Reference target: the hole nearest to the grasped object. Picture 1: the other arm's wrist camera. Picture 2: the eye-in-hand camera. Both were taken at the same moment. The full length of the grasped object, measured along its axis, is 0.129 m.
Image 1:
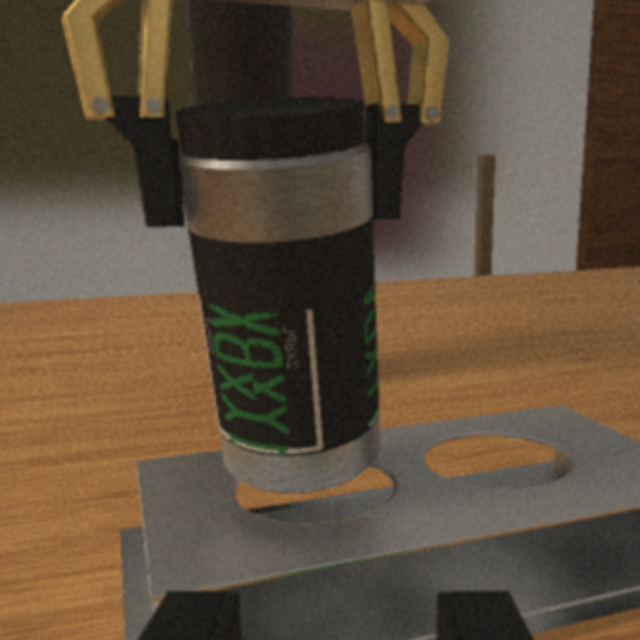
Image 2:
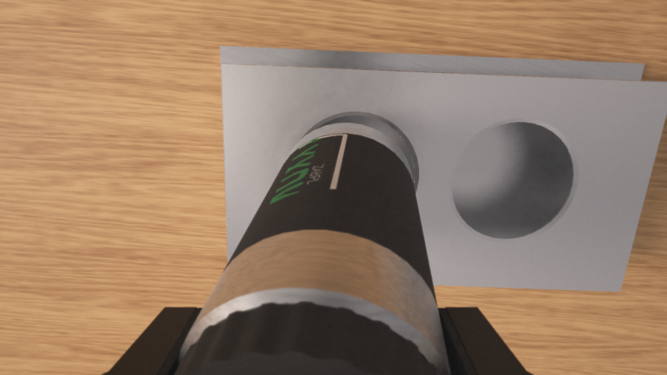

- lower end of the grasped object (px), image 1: (302, 450)
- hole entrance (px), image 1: (314, 485)
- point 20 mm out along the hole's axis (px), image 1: (313, 438)
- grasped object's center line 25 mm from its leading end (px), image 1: (297, 395)
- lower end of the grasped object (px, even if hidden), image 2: (346, 184)
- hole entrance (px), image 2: (354, 177)
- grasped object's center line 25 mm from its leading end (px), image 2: (342, 208)
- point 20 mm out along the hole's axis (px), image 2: (356, 187)
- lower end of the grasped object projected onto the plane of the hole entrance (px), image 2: (345, 176)
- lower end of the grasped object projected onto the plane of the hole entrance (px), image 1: (304, 486)

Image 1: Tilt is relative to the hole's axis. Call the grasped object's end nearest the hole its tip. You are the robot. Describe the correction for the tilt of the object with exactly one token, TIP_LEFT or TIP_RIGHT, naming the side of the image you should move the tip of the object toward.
TIP_LEFT

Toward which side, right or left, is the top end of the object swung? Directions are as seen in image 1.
left

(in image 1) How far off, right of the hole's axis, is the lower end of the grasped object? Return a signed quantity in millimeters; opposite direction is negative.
-4

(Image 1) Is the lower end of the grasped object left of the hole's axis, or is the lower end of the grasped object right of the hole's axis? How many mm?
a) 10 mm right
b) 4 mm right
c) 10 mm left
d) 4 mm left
d

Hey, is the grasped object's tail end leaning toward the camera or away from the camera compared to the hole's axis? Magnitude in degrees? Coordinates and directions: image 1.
11 degrees toward

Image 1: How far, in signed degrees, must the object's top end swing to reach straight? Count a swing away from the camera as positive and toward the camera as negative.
+11°

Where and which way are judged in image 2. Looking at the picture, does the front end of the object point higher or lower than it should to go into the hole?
higher

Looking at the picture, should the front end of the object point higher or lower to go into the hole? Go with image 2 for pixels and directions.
lower
